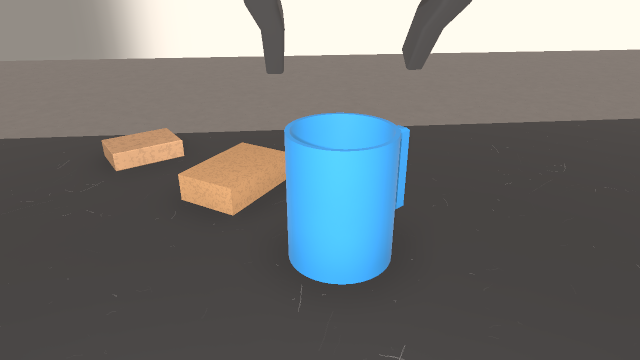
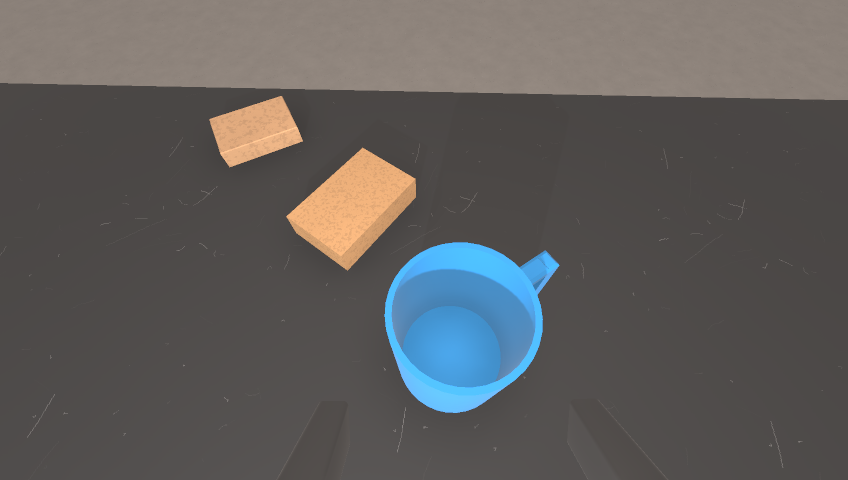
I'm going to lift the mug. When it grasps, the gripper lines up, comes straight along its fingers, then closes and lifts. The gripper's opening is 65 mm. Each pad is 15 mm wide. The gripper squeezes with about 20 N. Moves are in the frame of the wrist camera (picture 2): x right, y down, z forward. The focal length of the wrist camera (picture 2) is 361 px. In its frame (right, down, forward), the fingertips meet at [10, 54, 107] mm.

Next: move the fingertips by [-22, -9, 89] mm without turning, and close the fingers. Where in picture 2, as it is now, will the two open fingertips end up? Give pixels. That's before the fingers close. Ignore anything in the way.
[343, 325] and [463, 324]

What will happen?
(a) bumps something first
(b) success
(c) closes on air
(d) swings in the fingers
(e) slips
b
